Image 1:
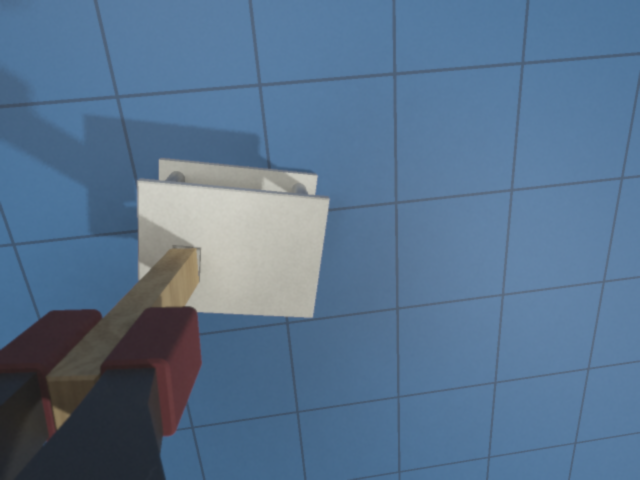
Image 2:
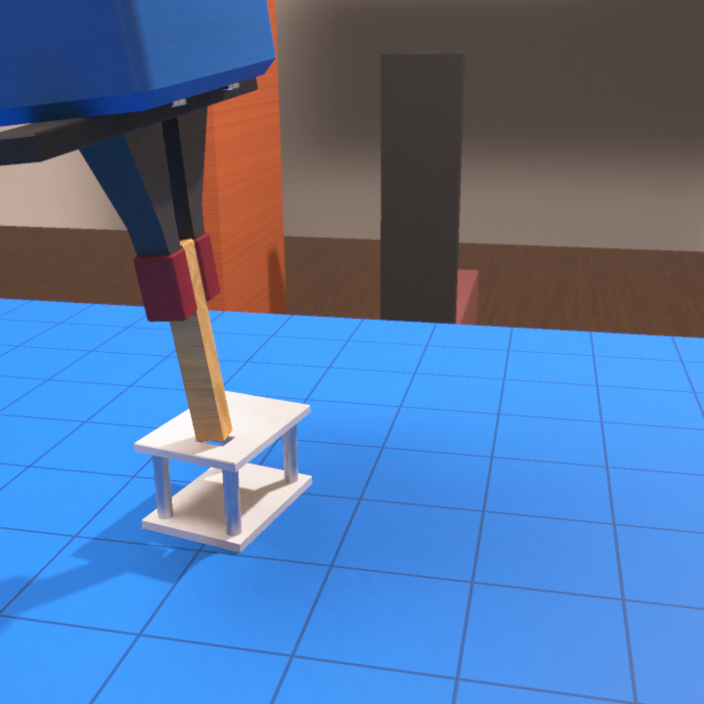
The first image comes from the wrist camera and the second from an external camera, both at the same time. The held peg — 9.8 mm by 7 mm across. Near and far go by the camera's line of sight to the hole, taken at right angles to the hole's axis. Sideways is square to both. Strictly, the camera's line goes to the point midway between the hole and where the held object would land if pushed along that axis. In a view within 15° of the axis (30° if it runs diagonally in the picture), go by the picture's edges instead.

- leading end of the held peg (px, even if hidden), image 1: (185, 265)
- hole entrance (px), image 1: (185, 264)
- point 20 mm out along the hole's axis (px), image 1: (173, 298)
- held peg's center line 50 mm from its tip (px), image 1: (114, 358)
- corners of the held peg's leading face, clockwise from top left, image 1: (172, 249), (195, 249), (197, 280), (175, 280)
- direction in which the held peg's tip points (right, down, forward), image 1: [-0.05, -0.26, 0.96]
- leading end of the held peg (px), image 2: (214, 436)
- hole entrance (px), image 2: (215, 438)
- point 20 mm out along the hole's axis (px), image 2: (211, 380)
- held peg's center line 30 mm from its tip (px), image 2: (196, 349)
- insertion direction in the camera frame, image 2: [0.01, 0.94, 0.34]
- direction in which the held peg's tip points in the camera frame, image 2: [0.13, 0.92, 0.38]
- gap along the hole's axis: 0.001 m
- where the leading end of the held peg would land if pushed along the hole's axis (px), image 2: (215, 438)
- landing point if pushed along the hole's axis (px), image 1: (185, 263)
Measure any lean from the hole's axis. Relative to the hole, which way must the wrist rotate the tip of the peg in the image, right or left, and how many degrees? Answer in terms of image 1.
Left, 7 degrees
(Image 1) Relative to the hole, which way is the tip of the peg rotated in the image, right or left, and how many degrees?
Right, 7 degrees
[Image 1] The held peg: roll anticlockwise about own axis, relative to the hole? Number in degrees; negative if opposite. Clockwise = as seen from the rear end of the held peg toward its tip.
8
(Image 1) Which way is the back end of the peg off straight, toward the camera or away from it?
Toward the camera, by 4°.
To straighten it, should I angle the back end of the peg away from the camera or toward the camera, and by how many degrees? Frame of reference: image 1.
Away from the camera, 4 degrees
